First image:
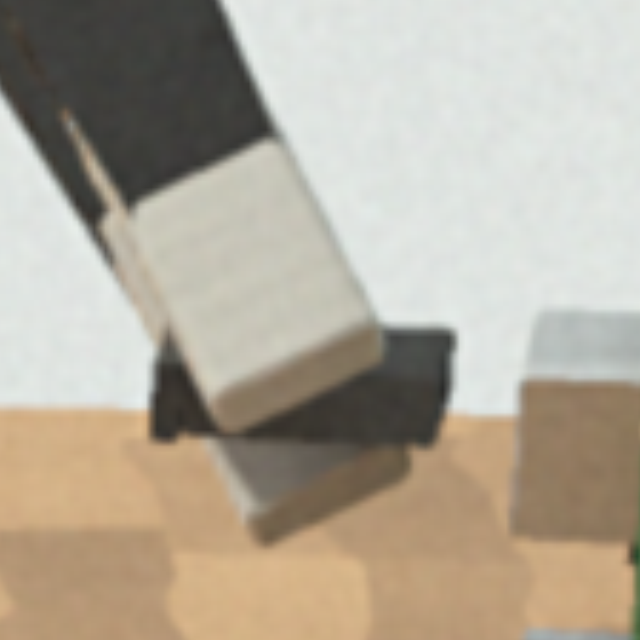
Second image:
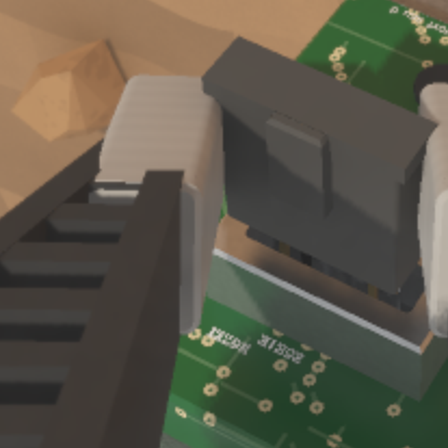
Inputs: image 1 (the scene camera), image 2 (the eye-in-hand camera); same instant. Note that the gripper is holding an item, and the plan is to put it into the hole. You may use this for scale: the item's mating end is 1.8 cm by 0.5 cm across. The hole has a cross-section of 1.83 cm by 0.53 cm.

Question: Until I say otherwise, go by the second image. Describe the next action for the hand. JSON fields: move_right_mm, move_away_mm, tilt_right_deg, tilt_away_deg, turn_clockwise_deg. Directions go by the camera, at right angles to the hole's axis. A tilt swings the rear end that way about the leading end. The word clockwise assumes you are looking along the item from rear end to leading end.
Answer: {"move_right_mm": 1.4, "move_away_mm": 1.7, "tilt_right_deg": 0, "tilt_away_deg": 0, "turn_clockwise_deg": 0}
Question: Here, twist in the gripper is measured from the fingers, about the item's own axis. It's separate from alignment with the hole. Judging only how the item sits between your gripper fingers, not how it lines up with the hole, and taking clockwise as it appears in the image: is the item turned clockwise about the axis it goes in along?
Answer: Yes
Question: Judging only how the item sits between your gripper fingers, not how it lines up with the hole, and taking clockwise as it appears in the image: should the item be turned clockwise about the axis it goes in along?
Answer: No
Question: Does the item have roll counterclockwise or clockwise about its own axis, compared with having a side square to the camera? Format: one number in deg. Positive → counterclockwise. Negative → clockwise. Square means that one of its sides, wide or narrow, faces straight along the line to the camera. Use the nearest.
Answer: -33.1
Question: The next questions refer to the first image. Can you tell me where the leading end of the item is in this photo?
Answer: (446, 387)
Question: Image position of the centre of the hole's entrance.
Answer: (522, 421)
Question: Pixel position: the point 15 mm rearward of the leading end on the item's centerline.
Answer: (226, 377)
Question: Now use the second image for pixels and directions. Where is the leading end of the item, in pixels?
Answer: (323, 236)
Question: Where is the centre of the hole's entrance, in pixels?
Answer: (338, 253)
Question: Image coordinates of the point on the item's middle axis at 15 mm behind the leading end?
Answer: (319, 133)
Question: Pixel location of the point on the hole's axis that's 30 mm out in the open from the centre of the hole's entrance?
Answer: (332, 39)
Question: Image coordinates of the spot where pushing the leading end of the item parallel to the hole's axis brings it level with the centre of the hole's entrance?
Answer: (324, 269)
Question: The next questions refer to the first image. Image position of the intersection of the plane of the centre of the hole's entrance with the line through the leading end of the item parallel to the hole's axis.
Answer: (524, 391)
